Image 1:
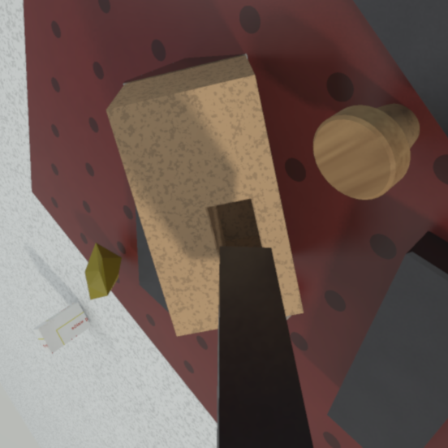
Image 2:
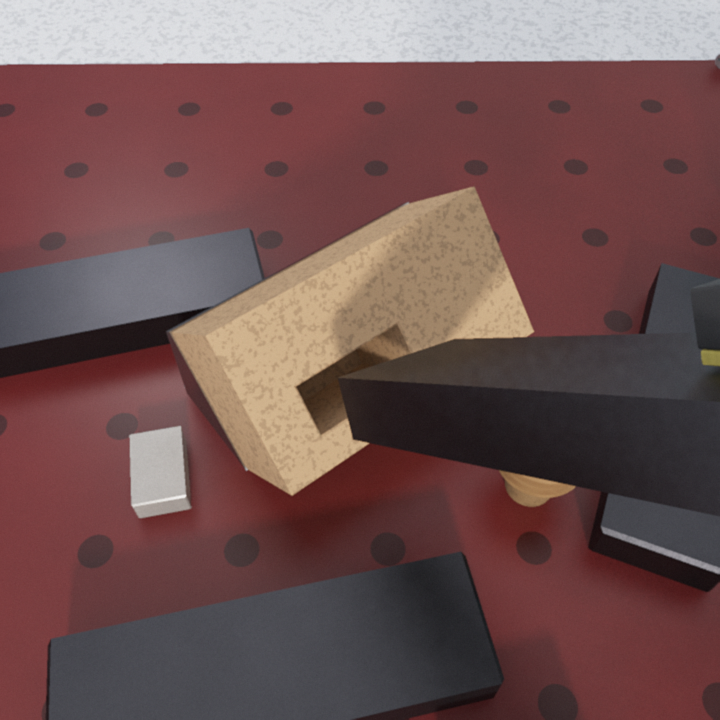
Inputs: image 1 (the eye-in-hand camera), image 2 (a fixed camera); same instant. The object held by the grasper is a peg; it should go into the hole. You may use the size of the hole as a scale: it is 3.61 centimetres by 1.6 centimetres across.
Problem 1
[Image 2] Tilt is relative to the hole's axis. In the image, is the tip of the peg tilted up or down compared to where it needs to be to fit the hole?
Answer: down
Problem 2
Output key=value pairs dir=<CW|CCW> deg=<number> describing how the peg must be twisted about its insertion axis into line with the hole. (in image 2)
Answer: dir=CCW deg=14
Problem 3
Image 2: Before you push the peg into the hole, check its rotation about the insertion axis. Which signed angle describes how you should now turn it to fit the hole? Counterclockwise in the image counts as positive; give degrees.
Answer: +14°
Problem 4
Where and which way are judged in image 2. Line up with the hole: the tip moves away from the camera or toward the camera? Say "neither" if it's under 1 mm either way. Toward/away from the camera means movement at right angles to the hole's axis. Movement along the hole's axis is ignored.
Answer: away
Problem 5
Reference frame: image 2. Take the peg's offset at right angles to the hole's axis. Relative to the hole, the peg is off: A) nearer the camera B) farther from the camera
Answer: A
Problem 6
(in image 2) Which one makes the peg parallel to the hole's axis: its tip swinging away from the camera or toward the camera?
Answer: away
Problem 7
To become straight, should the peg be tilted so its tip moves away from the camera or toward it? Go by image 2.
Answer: It should be tilted so its tip moves away from the camera.
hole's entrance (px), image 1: (239, 247)
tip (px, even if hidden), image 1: (243, 296)
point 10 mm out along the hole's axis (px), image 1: (241, 262)
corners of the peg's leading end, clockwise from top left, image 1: (223, 248), (266, 249), (262, 342), (221, 341)
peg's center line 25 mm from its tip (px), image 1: (247, 348)
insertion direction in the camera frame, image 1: [0.02, -0.34, 0.94]
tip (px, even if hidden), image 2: (403, 387)
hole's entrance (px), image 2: (360, 378)
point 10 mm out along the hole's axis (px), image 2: (377, 381)
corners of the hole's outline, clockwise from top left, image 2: (296, 386), (398, 323), (420, 371), (321, 435)
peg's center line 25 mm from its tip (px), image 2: (464, 391)
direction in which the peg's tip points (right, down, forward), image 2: [-0.49, -0.01, 0.87]
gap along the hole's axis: 27 mm
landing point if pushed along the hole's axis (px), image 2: (355, 378)
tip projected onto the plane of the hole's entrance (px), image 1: (238, 251)
